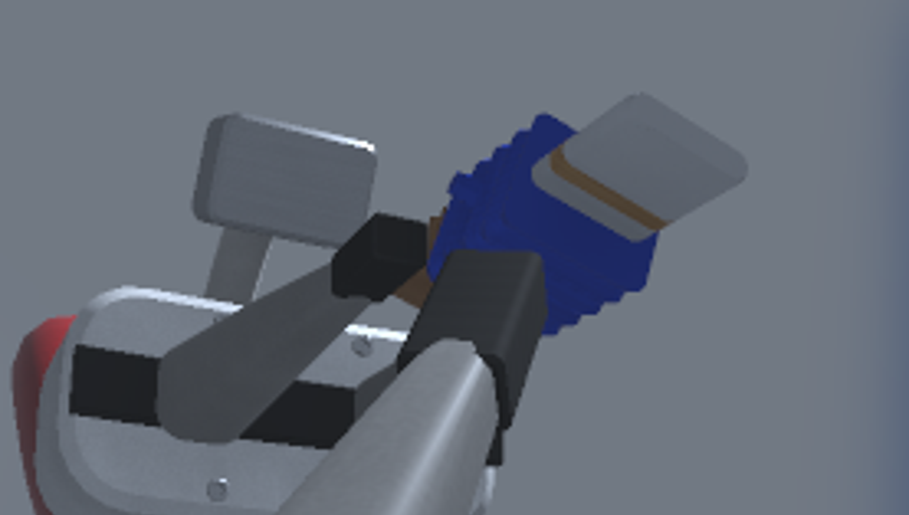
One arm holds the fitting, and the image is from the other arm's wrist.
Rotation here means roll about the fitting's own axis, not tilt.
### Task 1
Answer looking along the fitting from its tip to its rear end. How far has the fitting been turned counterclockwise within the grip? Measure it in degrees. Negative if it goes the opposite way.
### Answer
-18
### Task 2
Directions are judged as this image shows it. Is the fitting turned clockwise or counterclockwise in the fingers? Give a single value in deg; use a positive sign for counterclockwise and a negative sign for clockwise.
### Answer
-18
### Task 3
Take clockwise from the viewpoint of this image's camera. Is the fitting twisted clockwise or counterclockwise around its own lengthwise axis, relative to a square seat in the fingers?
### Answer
clockwise
